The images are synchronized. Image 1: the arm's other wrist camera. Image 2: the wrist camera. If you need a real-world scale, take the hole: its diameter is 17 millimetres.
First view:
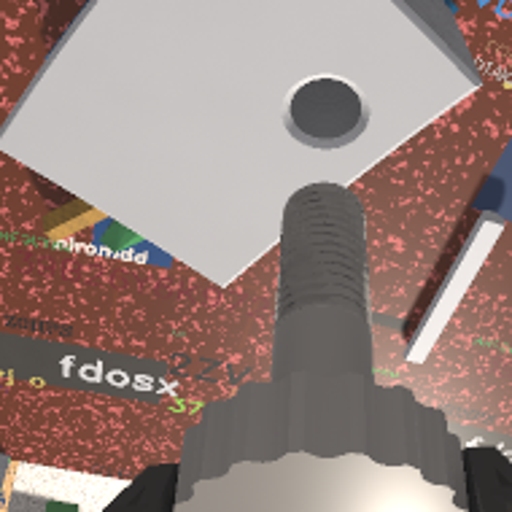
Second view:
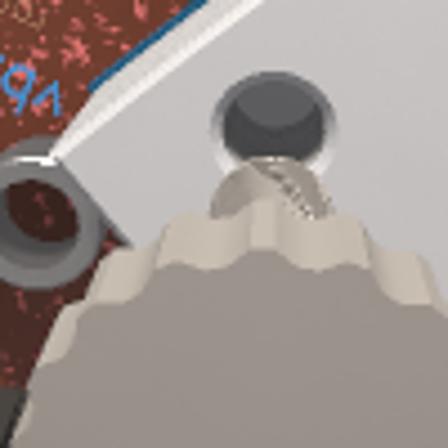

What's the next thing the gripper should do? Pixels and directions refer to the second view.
It's lined up and straight, so slide it straight in.
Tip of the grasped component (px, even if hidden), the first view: x=324, y=214
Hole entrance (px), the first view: x=325, y=112
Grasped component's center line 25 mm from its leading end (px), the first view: x=323, y=301
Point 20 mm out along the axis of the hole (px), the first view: x=325, y=154
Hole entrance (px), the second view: x=273, y=133
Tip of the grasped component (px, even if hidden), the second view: x=271, y=212
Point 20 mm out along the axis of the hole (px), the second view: x=272, y=166
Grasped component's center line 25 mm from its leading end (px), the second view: x=269, y=282
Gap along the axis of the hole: 42.7 mm
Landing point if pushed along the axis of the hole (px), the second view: x=275, y=134
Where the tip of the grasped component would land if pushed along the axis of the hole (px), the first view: x=324, y=112
